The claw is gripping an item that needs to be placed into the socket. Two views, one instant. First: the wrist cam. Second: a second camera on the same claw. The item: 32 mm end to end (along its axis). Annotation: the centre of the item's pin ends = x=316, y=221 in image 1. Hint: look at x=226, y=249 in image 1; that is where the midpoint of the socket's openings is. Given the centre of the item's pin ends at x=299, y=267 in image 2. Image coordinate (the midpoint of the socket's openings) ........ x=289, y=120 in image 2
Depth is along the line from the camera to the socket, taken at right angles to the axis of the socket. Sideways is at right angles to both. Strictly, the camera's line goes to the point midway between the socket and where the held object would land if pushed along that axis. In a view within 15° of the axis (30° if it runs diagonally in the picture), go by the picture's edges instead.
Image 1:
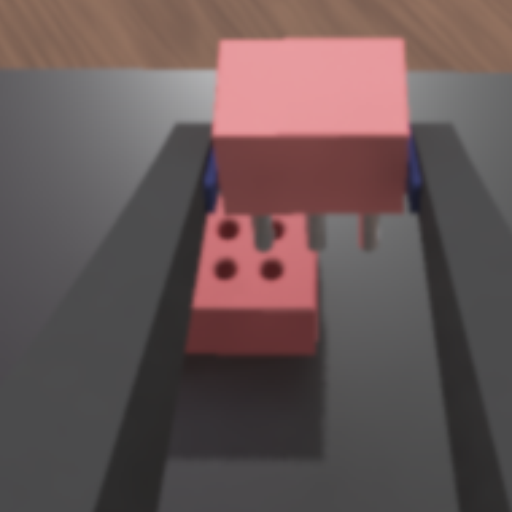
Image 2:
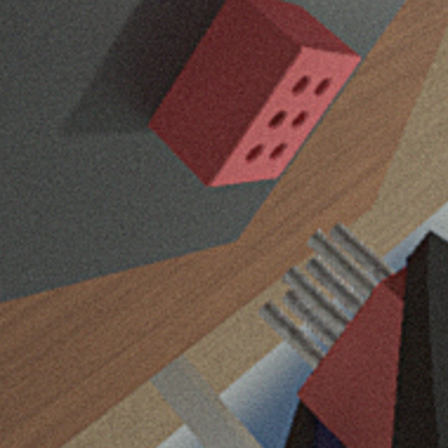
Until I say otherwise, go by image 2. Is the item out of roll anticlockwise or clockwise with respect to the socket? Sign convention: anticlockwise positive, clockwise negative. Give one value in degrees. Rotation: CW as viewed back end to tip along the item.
1

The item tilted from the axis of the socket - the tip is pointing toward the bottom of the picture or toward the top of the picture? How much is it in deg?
Down, 2 degrees

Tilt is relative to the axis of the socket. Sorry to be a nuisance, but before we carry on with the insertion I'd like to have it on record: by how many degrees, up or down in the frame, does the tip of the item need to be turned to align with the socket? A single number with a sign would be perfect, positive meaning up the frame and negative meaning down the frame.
+2°

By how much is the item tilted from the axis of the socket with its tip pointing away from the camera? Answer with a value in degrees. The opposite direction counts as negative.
-2

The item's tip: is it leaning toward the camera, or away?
toward
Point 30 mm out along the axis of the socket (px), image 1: x=212, y=150
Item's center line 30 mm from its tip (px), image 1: x=311, y=95
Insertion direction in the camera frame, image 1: [0.00, 0.57, 0.82]
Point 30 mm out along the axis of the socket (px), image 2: x=403, y=227
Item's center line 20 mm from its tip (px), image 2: x=384, y=347
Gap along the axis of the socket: 21.3 mm
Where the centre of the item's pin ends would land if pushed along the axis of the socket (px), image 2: x=222, y=187
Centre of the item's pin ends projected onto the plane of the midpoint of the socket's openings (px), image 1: x=316, y=286

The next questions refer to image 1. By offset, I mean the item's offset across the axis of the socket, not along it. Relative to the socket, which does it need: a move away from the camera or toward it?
away

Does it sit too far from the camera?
No.
